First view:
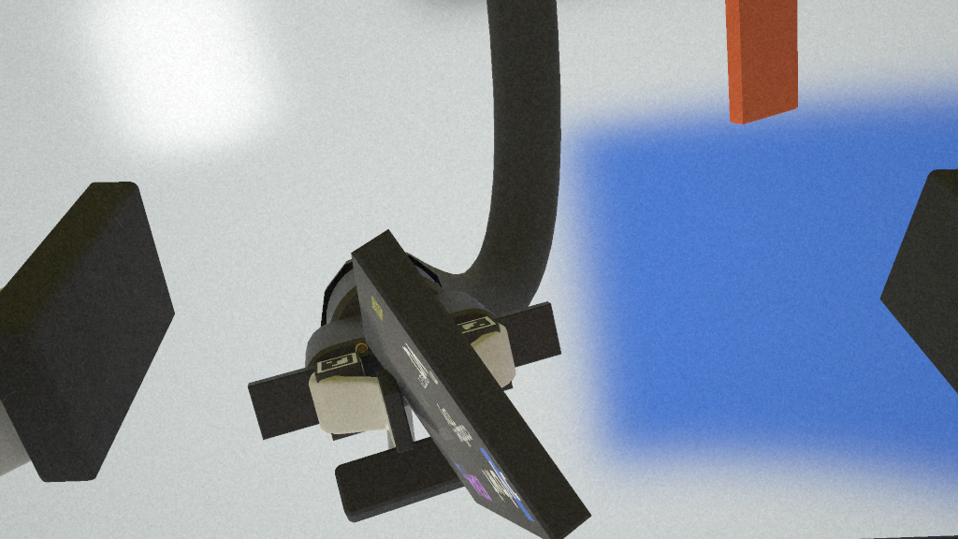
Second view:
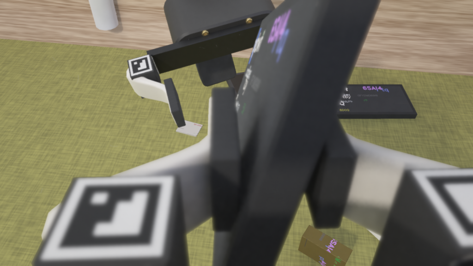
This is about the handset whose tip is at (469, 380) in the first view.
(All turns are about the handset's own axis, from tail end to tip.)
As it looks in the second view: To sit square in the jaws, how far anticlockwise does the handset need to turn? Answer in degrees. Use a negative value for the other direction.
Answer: 19
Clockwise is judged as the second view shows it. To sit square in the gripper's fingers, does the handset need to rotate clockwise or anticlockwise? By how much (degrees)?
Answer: 19° anticlockwise
